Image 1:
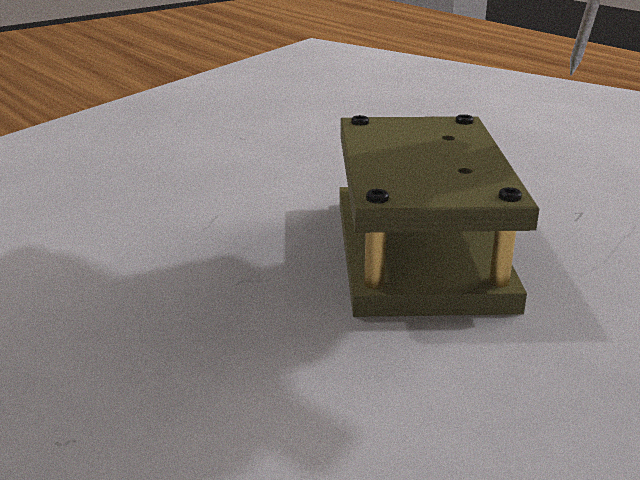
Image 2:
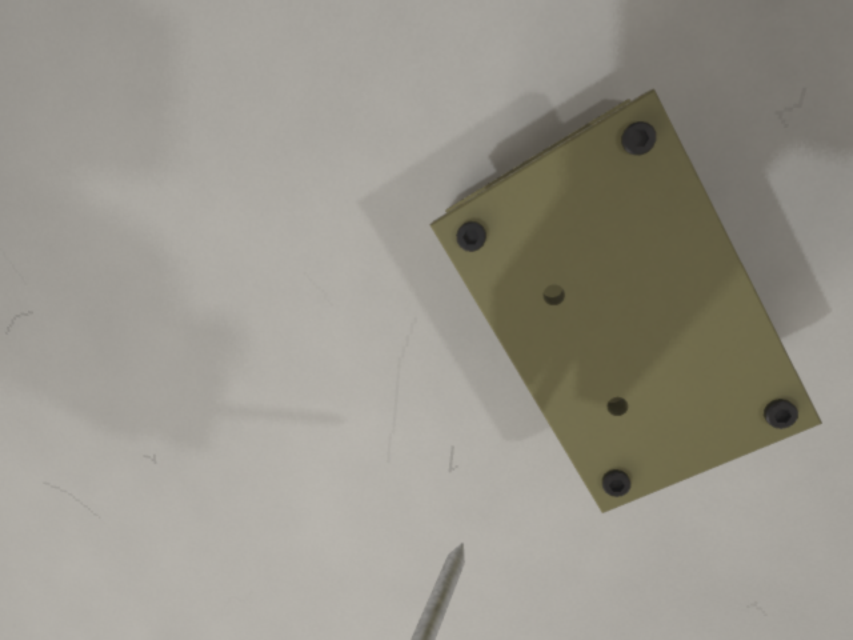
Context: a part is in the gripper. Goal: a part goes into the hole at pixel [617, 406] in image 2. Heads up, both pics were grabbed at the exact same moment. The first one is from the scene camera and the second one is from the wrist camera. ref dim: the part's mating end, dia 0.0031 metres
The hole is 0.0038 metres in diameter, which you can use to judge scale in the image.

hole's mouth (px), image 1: [448, 138]
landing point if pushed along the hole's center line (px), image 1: [561, 133]

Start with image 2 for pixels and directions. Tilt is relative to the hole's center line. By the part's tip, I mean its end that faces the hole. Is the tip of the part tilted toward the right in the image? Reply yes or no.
yes

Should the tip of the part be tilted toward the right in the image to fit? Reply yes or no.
no
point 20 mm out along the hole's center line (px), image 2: [637, 462]

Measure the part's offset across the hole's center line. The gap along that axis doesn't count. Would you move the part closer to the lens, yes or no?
Yes

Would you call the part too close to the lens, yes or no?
No

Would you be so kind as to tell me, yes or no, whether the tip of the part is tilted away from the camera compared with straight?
Yes

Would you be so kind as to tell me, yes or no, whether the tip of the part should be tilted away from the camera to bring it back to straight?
No
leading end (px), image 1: [570, 75]
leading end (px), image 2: [462, 543]
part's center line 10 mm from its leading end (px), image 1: [581, 40]
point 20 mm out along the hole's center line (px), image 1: [454, 67]
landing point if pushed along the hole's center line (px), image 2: [470, 490]
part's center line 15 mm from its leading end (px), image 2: [438, 602]

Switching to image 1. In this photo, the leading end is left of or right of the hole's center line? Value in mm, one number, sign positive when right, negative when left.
+31.0

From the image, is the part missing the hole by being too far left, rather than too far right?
No
